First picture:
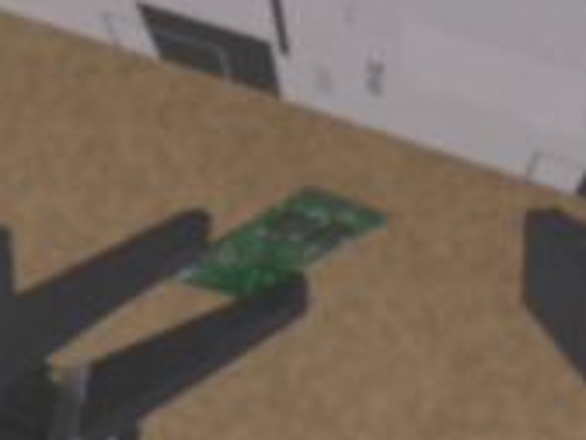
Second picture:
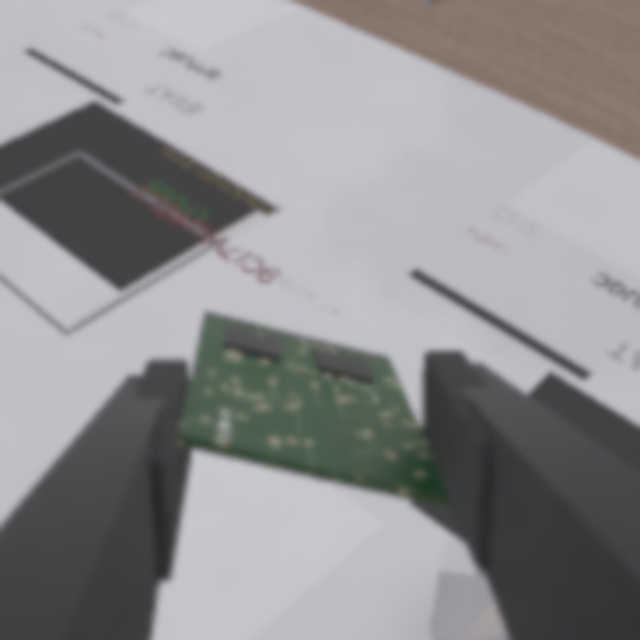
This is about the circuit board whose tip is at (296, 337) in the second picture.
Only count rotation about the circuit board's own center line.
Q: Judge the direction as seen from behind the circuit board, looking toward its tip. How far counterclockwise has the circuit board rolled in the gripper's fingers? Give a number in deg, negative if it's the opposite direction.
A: -16

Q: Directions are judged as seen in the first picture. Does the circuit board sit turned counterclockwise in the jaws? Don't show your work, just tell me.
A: Yes

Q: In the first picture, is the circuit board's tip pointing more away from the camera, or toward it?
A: Toward

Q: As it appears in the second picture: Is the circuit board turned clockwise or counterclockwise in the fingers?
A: Clockwise
